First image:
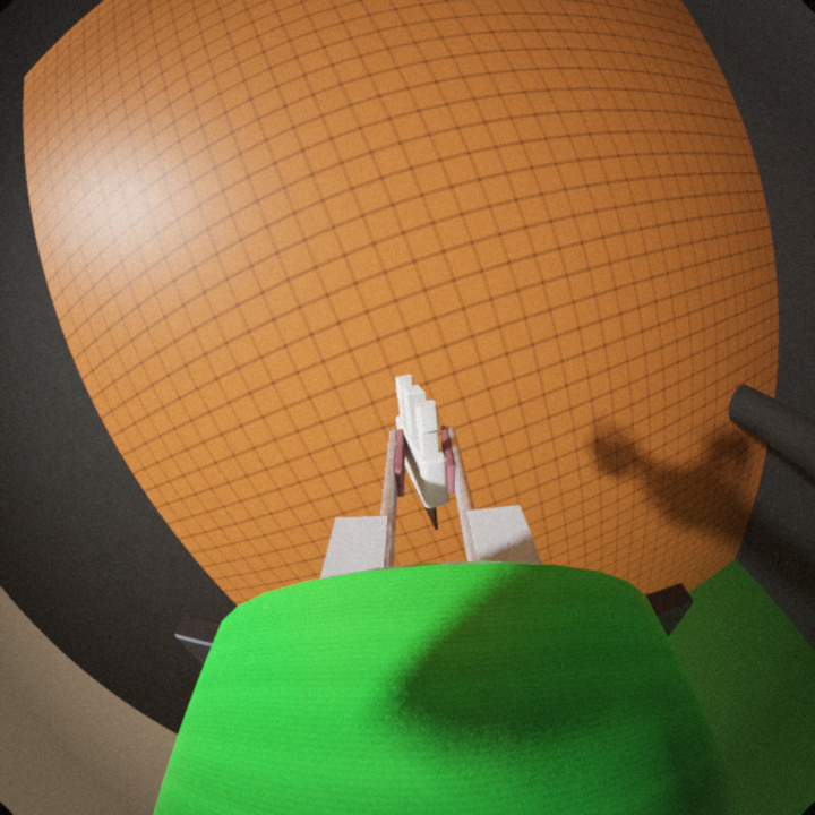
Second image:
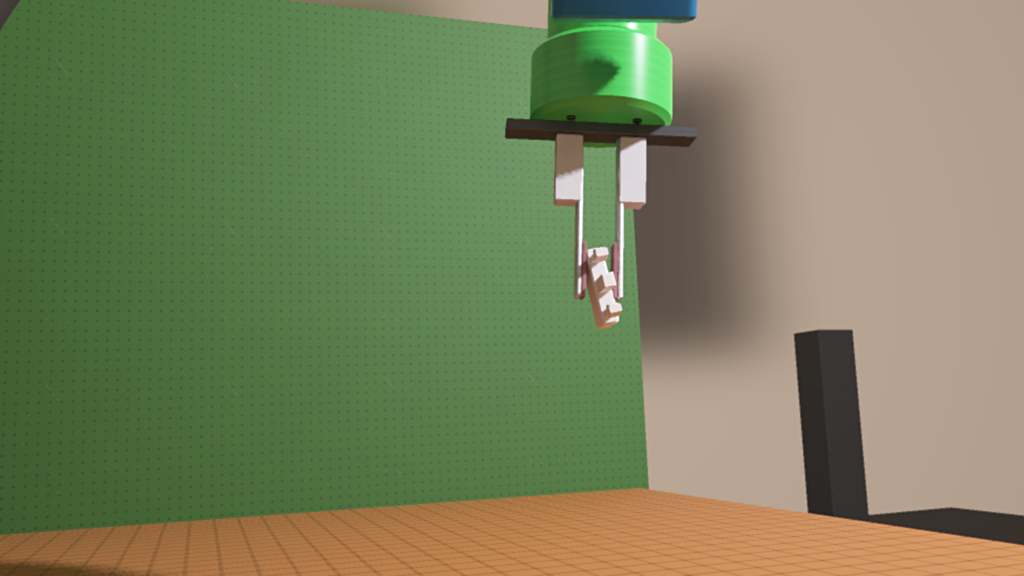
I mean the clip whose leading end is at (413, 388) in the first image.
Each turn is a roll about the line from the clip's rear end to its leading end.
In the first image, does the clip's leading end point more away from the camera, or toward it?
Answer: Toward
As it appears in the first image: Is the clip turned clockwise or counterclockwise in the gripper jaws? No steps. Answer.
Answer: Counterclockwise
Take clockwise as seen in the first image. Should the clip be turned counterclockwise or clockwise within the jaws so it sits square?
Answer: Clockwise
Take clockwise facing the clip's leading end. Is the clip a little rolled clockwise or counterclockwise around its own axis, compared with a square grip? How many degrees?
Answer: 14° counterclockwise
